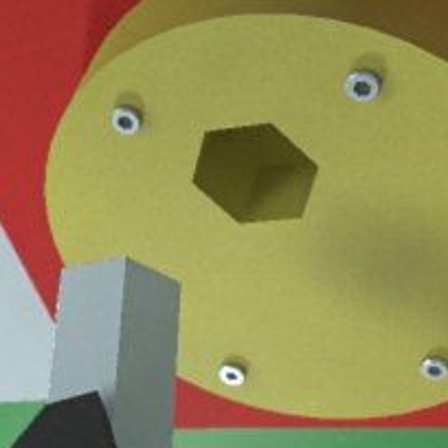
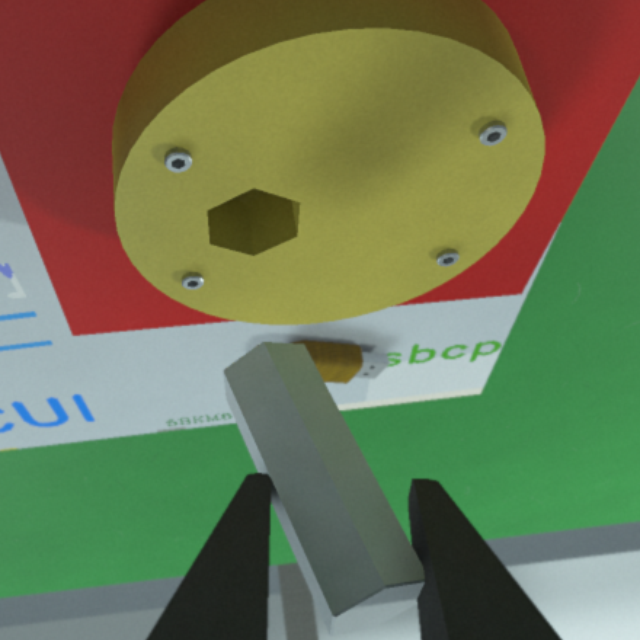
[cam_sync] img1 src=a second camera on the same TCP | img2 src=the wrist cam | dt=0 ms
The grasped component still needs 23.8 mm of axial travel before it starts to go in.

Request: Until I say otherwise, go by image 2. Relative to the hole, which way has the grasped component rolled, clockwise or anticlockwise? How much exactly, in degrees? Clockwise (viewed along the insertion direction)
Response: 0°
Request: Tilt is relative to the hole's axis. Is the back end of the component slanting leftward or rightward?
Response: It slants rightward.
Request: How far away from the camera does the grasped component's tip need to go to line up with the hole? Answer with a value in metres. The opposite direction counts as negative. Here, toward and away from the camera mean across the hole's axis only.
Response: -0.014
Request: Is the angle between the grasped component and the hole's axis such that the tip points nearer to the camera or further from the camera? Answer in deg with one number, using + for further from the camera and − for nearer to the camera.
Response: 7
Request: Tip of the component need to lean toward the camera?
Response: Yes
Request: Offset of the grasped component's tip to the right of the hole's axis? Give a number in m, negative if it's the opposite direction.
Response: -0.002
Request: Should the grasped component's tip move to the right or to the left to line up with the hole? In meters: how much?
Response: right, 0.002 m
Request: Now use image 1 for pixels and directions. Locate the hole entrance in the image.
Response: (254, 175)
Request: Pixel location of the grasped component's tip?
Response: (117, 292)
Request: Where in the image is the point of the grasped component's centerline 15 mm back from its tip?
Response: (110, 388)
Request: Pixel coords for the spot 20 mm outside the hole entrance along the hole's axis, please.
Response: (219, 270)
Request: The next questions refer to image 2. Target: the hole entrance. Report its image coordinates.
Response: (253, 224)
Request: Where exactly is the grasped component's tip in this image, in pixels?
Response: (263, 370)
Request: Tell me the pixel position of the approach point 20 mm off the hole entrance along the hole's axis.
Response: (266, 313)
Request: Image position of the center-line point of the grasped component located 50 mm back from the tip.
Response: (379, 609)
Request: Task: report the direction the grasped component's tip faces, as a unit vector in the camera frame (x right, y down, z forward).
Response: [-0.35, -0.77, 0.54]
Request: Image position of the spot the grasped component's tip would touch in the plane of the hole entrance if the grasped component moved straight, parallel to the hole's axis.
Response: (250, 268)
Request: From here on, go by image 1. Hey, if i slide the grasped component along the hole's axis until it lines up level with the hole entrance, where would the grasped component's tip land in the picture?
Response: (165, 181)
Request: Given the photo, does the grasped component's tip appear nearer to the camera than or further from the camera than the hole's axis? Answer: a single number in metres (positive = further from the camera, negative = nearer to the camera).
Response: 0.007
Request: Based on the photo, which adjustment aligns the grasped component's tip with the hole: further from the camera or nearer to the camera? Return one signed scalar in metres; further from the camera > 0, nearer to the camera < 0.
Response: -0.007
